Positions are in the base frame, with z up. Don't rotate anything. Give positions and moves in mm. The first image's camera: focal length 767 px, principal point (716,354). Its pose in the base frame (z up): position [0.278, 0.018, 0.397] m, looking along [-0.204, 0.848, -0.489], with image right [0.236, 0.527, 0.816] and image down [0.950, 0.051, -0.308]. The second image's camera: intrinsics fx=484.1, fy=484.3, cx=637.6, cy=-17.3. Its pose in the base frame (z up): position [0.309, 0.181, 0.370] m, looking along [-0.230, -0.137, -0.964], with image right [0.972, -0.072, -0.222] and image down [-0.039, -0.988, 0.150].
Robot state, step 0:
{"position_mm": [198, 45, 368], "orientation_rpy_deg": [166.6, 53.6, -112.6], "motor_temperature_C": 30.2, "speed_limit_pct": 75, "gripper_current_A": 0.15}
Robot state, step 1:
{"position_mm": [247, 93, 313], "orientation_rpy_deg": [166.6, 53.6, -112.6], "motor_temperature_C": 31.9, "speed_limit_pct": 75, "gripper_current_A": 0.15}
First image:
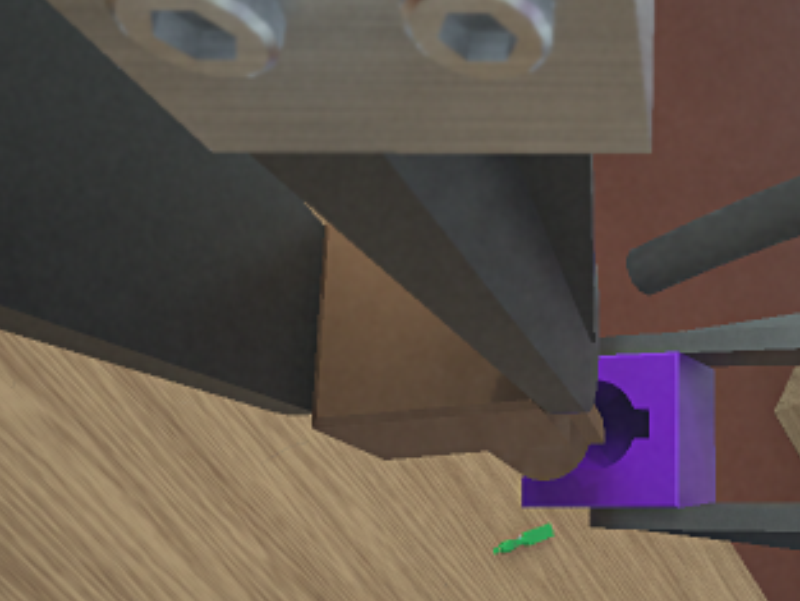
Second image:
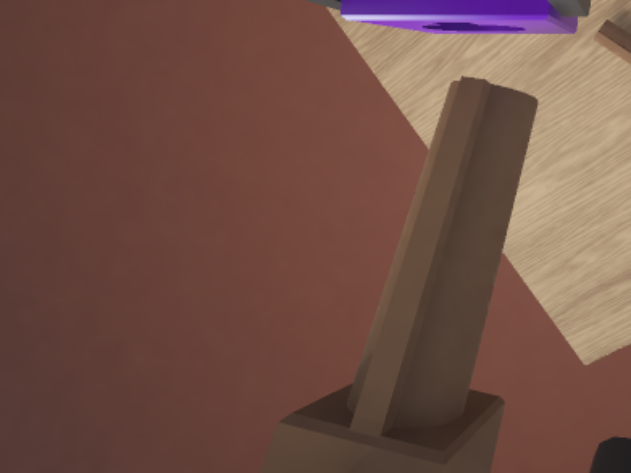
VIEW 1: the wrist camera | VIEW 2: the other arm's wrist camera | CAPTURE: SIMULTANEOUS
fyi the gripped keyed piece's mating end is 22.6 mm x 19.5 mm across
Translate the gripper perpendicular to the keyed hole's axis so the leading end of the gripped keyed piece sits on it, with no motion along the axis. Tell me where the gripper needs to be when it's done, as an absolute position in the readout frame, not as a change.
[245, 95, 319]

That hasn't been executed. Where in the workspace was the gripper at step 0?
[198, 45, 368]
